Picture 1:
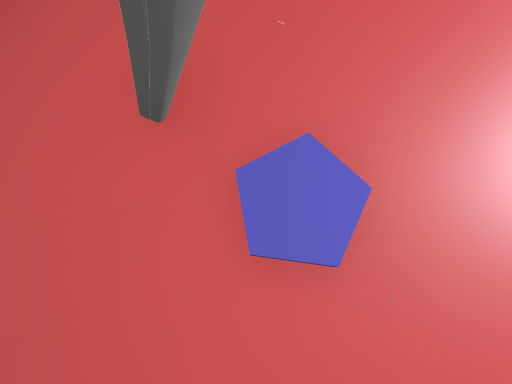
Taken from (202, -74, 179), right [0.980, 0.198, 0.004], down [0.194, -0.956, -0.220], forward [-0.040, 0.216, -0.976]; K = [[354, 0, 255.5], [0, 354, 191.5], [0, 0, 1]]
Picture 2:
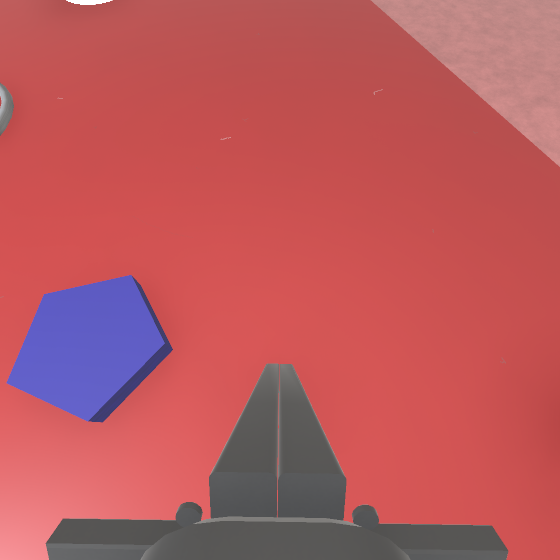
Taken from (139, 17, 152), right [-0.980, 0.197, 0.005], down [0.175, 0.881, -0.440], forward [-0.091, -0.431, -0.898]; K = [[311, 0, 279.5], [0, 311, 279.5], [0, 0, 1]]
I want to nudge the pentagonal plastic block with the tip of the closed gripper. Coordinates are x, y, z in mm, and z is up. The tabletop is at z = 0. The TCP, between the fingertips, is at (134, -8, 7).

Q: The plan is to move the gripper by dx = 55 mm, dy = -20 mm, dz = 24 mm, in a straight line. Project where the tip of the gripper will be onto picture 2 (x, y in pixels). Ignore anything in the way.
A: (134, 335)

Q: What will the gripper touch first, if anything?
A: Nothing

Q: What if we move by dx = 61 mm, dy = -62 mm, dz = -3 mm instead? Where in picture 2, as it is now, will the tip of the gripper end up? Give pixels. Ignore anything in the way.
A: (145, 276)

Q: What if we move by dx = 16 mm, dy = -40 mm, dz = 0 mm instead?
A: (232, 297)

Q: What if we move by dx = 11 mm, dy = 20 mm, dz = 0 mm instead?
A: (264, 421)

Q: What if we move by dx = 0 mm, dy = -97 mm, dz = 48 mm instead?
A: (237, 135)
